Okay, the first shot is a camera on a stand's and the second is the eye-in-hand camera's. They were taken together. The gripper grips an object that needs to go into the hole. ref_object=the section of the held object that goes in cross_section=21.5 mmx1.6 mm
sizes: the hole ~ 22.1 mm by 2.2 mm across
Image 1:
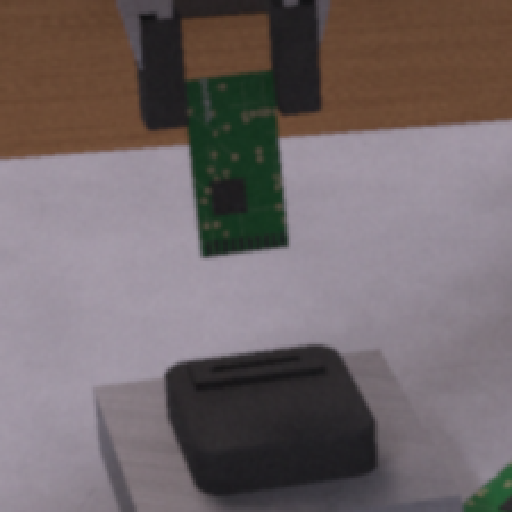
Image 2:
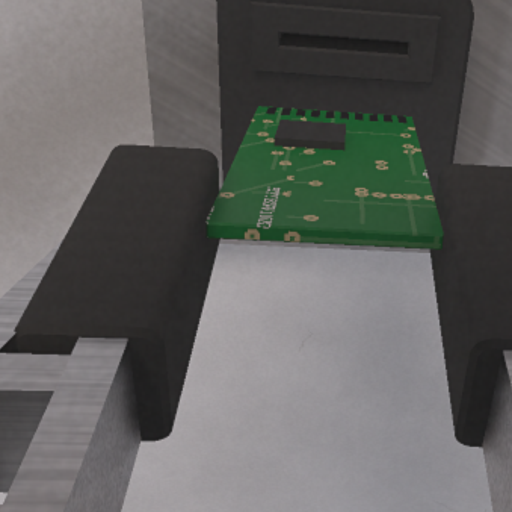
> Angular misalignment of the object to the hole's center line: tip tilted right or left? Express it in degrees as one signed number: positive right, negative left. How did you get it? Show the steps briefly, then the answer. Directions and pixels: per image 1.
Tip at (245, 252)
30 mm back along its center line: (232, 127)
If it were straight, that would be at (238, 134)
The difference has a component of 5.5 px left
At about 4.27 px/mm, that's 5.5 / 4.27 = 1.3 mm
Its back end leans asin(1.3 / 30) = 2° that way, so its tip points right
=> 2
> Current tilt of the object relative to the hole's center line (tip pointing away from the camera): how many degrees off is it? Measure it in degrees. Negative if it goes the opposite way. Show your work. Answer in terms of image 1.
If it were straight, the object would be seen about 66° from end-on
It's seen about 77° from end-on
Its back end leans 77 - 66 = 11° away from the camera, so its tip points toward the camera
=> -11
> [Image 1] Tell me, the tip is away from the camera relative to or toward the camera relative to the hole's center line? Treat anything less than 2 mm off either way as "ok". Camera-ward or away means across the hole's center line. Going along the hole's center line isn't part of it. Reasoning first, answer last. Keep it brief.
Image 1: tip at (245, 252), hole at (256, 363)
Image 2: tip at (335, 116), hole at (344, 45)
Let g be the gap along the axis, d the offset away from image 1's camera, and s the offset to the right in image 1
s ≈ -1.1 mm
In image 1 it looks 26.7 mm out along the axis: 0.9 g + 0.44 d = 26.7
In image 2 it looks 9.9 mm out along the axis: 0.36 g - 0.92 d + 0.19 s = 9.9
Solving: g = 29.4 mm, d = 0.5 mm
=> ok
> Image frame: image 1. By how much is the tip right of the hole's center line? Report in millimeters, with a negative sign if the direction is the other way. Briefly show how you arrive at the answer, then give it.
Tip at (245, 252), hole at (256, 363)
Gap along the axis ≈ 29.5 mm
Pushed straight in, it lands at (251, 363)
Its miss has a component of 4.5 px left
Scale that way ≈ 4.08 px/mm
Offset = 4.5 / 4.08 = 1.1 mm
=> -1.1
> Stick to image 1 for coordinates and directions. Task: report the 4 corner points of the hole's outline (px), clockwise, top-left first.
(210, 367), (299, 355), (301, 359), (212, 371)
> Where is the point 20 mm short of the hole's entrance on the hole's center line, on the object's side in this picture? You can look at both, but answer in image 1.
(251, 289)
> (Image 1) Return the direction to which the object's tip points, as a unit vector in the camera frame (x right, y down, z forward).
[0.08, 0.93, 0.37]
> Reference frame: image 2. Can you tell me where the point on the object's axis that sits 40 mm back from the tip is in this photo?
(326, 226)
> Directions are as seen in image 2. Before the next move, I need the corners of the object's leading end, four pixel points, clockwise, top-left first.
(258, 105), (411, 116), (410, 127), (258, 117)
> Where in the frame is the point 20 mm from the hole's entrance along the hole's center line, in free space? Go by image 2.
(343, 93)
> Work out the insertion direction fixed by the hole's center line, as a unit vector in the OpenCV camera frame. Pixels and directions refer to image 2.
[-0.07, -0.54, 0.84]
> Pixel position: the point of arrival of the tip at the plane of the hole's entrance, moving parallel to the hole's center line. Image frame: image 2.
(339, 40)
